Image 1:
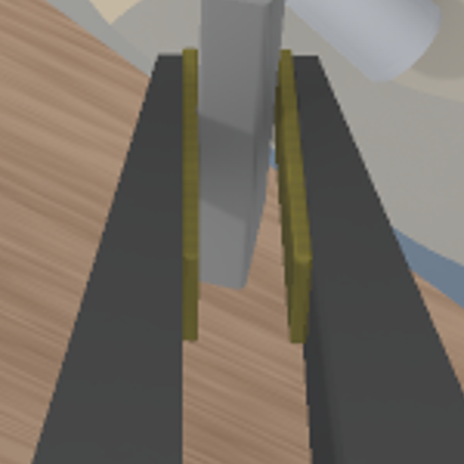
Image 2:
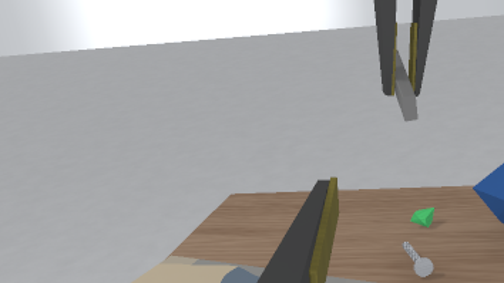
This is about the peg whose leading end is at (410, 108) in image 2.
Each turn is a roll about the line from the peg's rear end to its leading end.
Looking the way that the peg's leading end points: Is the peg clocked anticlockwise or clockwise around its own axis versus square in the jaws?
Clockwise
